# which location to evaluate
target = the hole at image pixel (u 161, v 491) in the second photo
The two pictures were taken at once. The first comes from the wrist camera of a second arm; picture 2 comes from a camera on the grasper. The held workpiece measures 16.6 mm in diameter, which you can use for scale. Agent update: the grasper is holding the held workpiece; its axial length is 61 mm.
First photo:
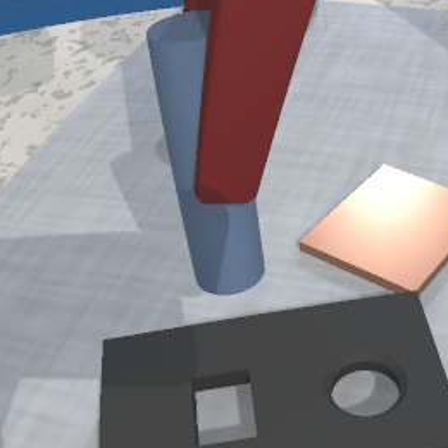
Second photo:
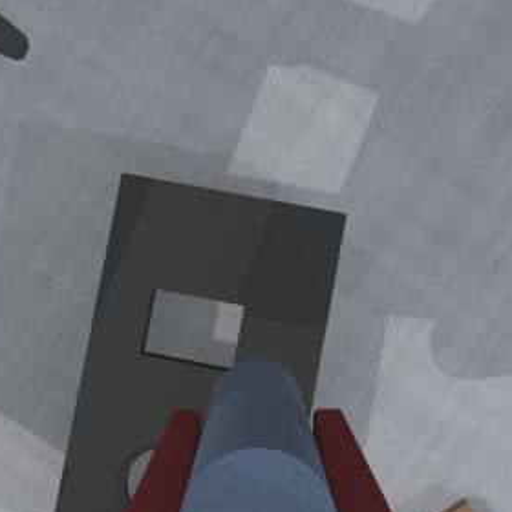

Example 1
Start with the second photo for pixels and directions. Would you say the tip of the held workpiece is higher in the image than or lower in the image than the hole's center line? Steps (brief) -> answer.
Tip at [256, 403], hole at [161, 491]
Gap along the axis ≈ 27.8 mm
Pushed straight in, it lands at [262, 378]
Its miss has a component of 114.0 px up in the image
Scale that way ≈ 4.6 px/mm
Offset = 114.0 / 4.6 = 24.8 mm
=> higher
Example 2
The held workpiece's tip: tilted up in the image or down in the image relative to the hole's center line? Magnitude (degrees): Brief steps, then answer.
Tip at [256, 403]
50 mm back along its center line: [257, 493]
If it were straight, that would be at [238, 488]
The difference has a component of 5.3 px down in the image
At about 8.64 px/mm, that's 5.3 / 8.64 = 0.6 mm
Its tail end leans asin(0.6 / 50) = 1° that way, so its tip points up in the image
=> up, 1°
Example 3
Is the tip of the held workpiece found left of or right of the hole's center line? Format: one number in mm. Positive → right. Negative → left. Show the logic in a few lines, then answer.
Tip at [256, 403], hole at [161, 491]
Gap along the axis ≈ 27.8 mm
Pushed straight in, it lands at [262, 378]
Its miss has a component of 101.0 px right
Scale that way ≈ 4.5 px/mm
Offset = 101.0 / 4.5 = 22.4 mm
=> 22.4
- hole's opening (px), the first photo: [365, 383]
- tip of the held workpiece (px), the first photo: [230, 271]
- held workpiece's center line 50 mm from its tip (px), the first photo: [197, 77]
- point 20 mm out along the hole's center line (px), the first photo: [364, 329]
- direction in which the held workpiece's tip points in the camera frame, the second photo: [0.01, 0.06, 1.00]
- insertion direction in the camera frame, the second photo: [0.06, 0.07, 1.00]
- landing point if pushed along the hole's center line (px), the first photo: [245, 349]
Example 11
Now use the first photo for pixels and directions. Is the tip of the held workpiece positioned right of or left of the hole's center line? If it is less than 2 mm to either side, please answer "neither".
left
